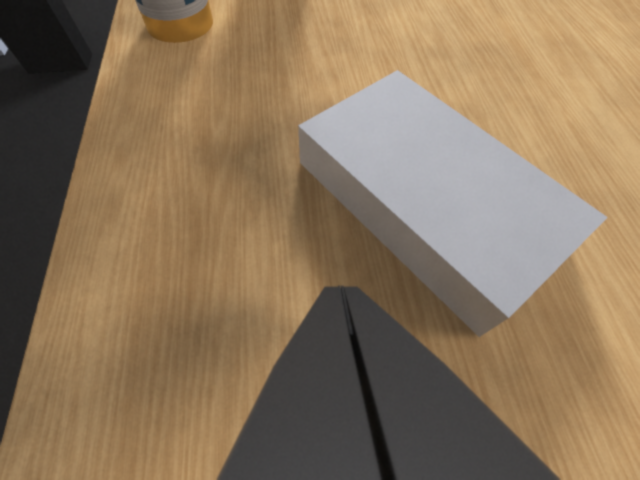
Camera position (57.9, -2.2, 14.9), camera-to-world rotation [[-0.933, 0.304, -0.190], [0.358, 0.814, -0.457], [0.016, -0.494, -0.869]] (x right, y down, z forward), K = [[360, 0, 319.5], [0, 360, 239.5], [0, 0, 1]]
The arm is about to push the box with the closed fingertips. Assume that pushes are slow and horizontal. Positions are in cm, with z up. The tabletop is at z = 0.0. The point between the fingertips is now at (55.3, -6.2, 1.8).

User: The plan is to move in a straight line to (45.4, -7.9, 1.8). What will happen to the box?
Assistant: It slides, and turns counterclockwise by about 45° (seen from above).
